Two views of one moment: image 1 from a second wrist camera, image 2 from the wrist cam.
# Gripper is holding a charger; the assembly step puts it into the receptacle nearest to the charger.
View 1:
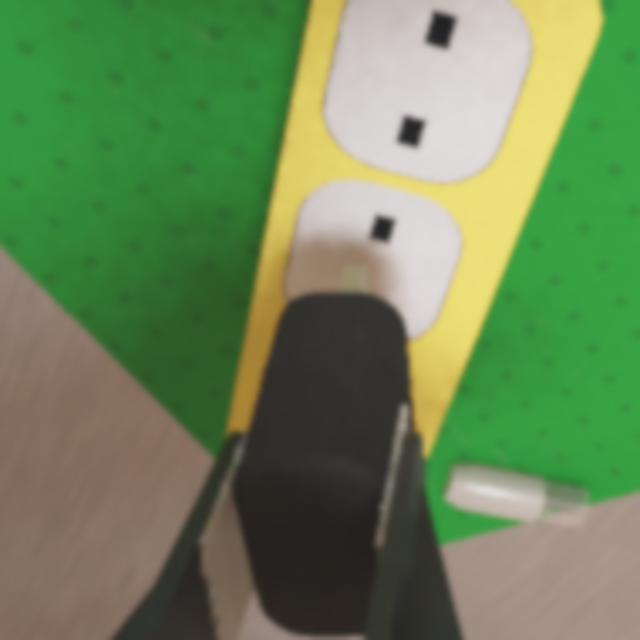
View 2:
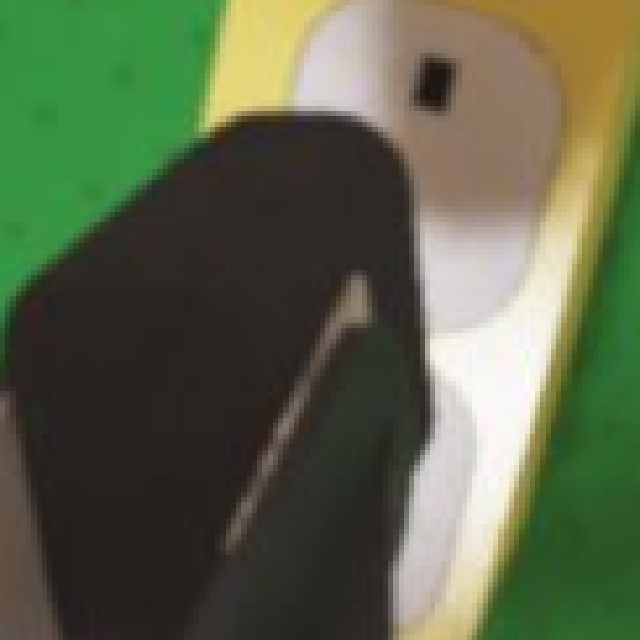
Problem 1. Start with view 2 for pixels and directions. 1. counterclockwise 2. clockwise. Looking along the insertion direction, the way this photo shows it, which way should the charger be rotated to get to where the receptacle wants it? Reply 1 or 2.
2
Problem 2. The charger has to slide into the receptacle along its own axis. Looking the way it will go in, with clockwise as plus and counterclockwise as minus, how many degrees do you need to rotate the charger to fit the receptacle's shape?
+18°
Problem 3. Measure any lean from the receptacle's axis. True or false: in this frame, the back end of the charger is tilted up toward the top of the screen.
False
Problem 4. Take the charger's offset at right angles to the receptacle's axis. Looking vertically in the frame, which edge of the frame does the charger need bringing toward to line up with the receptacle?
The top edge
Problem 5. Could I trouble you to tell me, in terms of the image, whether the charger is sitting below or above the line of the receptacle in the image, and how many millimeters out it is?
Below, 3.3 mm
